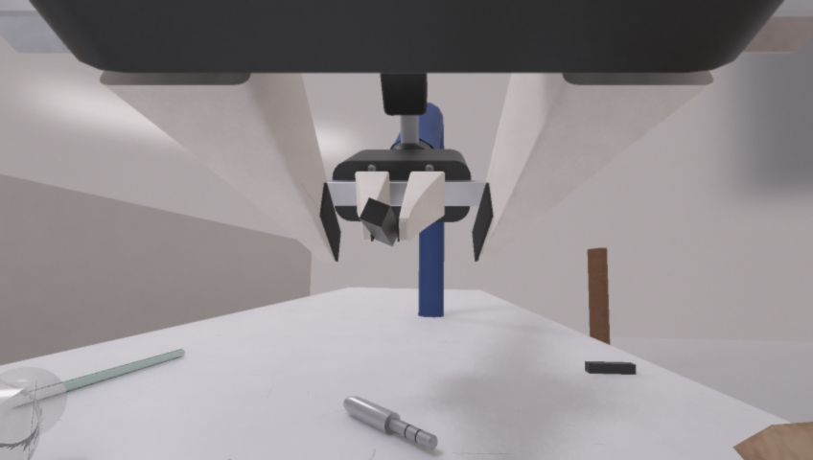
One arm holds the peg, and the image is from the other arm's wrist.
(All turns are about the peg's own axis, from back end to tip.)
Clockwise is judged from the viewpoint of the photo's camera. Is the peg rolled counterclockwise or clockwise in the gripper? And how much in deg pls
clockwise, 22°
